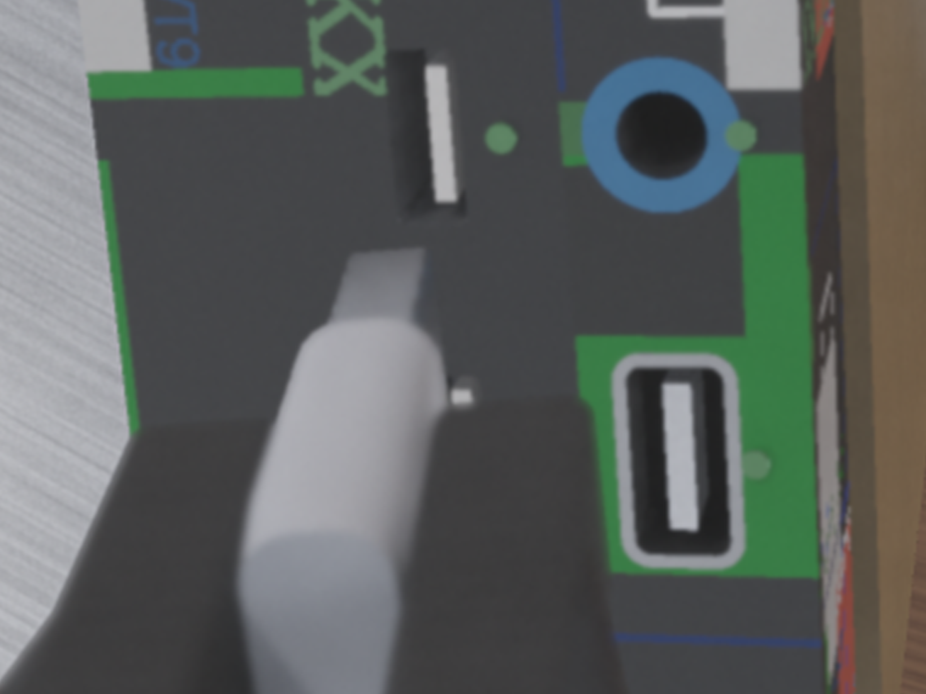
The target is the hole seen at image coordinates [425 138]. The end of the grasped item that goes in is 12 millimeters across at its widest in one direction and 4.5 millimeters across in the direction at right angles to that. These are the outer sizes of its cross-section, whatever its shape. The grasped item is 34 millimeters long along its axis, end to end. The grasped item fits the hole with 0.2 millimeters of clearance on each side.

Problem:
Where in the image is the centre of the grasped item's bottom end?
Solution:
(402, 350)
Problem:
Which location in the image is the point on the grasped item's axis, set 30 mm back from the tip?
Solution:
(341, 614)
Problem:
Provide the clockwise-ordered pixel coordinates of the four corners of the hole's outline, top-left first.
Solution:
(382, 49), (454, 48), (467, 224), (397, 225)
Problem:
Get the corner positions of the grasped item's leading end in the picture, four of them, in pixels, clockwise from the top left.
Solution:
(348, 252), (429, 246), (454, 445), (375, 450)
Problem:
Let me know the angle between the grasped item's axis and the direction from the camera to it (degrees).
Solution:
23.9°
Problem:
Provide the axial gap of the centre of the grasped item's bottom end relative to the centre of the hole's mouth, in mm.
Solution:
34.9 mm
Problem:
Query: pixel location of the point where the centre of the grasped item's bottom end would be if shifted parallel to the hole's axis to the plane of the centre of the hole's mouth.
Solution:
(520, 163)
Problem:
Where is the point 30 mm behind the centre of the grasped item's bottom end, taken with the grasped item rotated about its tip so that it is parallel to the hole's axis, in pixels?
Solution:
(248, 592)
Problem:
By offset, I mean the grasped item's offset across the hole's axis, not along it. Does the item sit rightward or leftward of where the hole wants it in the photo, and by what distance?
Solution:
Rightward, 6.6 mm
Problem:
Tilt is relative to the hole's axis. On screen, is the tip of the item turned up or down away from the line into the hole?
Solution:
up
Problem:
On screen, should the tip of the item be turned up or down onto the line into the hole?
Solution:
down
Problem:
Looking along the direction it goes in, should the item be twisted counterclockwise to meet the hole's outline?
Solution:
No.
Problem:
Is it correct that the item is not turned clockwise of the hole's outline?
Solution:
Yes
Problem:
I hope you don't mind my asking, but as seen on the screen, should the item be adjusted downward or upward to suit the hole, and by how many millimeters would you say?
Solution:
Upward, 1.4 mm
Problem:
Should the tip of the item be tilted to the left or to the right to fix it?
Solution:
The tip should be tilted to the right.
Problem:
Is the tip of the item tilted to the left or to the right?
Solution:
The tip is tilted to the left.
